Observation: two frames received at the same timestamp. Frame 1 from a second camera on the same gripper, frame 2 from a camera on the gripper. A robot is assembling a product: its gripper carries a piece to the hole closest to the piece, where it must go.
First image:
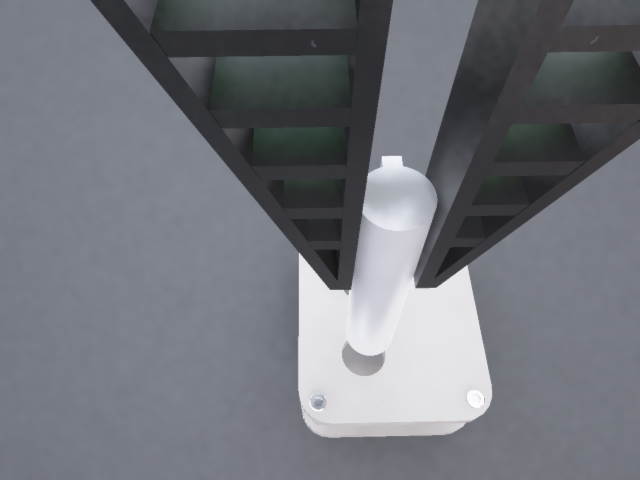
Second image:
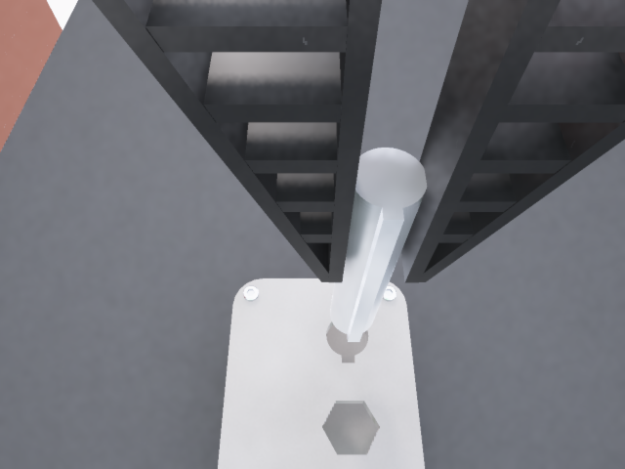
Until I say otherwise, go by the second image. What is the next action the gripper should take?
It's lined up and straight, so slide it straight in.
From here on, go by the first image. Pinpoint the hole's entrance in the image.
(363, 354)
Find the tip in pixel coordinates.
(369, 332)
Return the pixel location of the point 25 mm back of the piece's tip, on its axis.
(377, 293)
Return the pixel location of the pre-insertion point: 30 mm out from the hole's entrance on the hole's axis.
(373, 316)
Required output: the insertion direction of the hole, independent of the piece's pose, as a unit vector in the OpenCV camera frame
[0.00, 0.51, 0.86]
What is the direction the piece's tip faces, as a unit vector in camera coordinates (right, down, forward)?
[0.02, 0.51, 0.86]
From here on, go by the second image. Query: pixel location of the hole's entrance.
(347, 335)
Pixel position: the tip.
(352, 313)
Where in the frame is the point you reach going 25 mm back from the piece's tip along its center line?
(363, 273)
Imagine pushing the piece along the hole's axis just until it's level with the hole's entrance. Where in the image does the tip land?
(347, 335)
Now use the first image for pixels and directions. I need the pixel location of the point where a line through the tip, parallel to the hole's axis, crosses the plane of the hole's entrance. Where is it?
(363, 354)
